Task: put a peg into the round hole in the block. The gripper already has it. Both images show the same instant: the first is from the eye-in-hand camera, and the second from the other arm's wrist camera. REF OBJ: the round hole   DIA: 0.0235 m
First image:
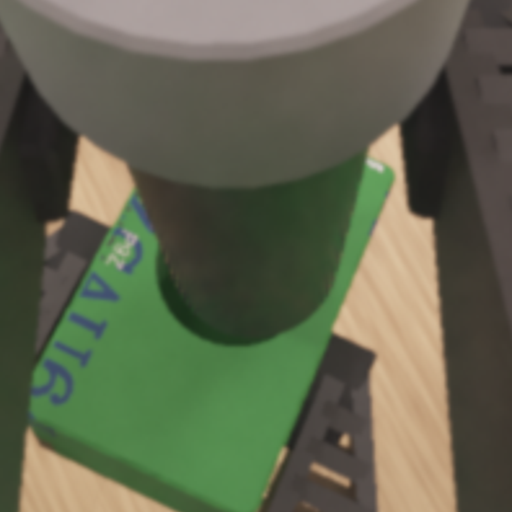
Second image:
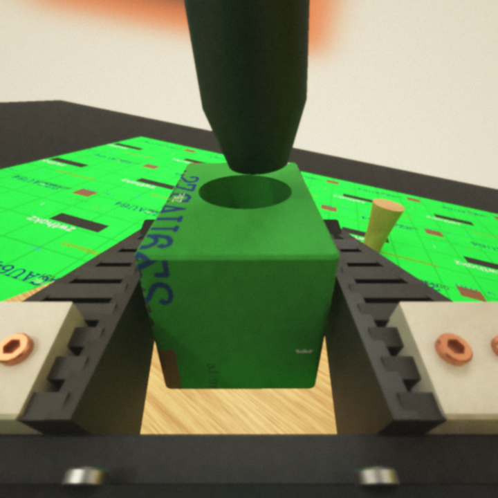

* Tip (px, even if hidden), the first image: (256, 272)
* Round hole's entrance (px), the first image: (236, 265)
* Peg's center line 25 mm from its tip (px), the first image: (253, 229)
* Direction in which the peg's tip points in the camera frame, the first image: [-0.02, 0.37, 0.93]
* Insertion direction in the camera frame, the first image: [-0.14, 0.42, 0.89]
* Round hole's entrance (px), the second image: (245, 189)
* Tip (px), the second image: (258, 161)
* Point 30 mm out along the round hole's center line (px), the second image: (244, 46)
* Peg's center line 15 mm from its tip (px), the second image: (253, 91)
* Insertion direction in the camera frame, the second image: [0.00, 0.85, 0.53]
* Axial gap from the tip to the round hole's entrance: 7.5 mm
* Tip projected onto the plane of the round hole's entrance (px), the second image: (257, 192)
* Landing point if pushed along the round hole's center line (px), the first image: (250, 286)
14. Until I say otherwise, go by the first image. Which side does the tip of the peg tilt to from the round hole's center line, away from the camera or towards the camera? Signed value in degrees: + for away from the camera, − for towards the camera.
6
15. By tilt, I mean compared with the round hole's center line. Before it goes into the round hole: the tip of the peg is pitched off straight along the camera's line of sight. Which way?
Away from the lens
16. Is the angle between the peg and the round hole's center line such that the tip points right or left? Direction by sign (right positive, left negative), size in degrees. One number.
5
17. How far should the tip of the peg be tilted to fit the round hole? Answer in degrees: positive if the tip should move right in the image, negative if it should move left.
-5°
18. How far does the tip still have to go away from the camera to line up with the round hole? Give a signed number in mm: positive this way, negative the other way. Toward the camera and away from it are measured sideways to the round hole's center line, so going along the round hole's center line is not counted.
2.1
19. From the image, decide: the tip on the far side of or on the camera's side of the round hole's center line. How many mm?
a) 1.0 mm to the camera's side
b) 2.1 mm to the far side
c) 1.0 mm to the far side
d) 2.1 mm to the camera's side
d
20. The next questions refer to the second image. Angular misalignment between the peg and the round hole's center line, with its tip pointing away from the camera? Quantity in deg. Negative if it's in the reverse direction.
6
